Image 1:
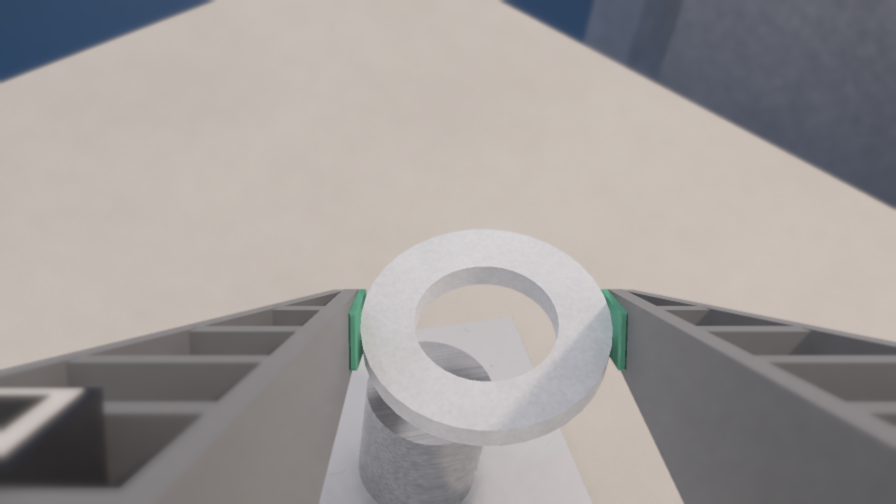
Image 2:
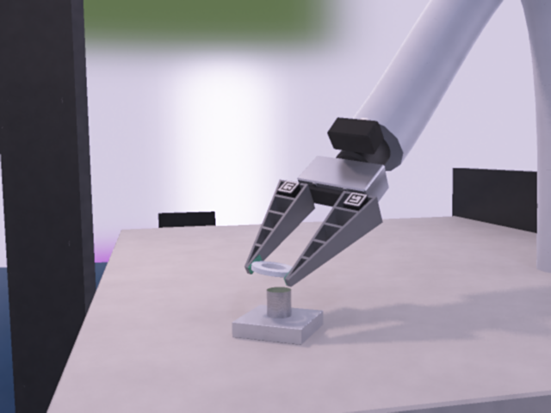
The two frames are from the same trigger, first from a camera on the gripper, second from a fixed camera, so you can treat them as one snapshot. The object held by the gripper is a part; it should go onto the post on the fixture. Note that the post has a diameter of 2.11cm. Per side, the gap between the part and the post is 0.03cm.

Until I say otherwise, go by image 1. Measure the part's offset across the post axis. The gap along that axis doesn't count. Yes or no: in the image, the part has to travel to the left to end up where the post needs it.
Yes

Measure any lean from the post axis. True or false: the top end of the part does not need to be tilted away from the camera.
False

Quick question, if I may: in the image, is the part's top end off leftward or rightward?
It is off 6.4° leftward.

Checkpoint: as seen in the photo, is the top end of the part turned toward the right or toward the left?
left

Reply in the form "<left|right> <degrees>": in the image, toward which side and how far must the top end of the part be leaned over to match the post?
right 6.4
